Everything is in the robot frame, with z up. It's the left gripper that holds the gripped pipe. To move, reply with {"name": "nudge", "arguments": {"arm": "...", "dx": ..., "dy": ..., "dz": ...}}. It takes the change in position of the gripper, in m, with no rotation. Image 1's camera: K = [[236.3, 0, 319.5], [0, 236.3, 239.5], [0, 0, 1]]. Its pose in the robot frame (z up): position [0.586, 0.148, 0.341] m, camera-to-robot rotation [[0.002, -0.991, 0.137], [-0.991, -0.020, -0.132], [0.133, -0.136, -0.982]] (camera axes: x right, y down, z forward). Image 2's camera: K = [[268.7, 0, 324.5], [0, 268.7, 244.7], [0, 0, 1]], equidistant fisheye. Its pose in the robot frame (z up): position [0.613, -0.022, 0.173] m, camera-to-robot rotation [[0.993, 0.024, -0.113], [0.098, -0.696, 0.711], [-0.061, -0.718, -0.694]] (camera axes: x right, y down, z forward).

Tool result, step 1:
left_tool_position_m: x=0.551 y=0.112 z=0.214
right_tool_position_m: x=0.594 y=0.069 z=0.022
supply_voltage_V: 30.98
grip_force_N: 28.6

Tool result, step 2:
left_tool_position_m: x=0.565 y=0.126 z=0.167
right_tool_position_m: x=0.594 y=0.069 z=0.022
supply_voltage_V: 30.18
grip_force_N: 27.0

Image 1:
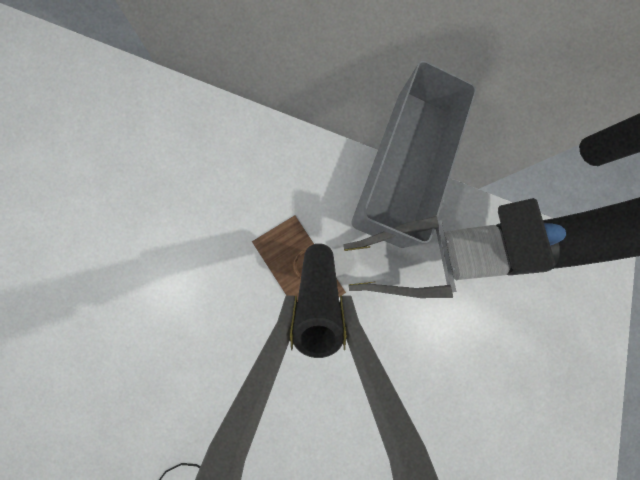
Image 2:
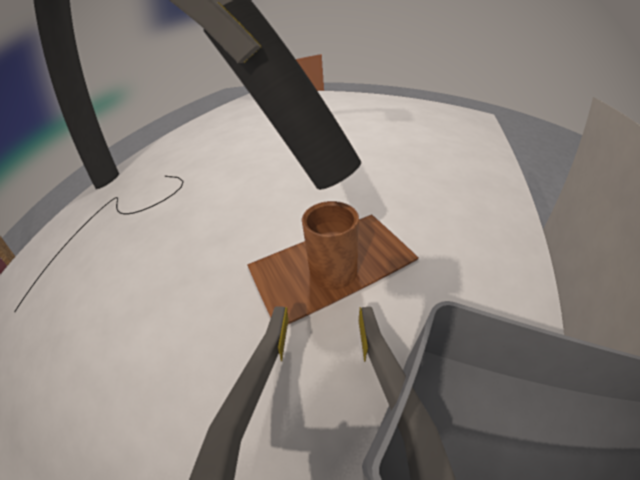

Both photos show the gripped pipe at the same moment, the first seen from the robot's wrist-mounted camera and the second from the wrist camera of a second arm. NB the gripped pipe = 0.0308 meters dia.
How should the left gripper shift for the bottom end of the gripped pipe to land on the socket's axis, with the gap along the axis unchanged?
{"name": "nudge", "arguments": {"arm": "left", "dx": -0.007, "dy": 0.005, "dz": 0.000}}
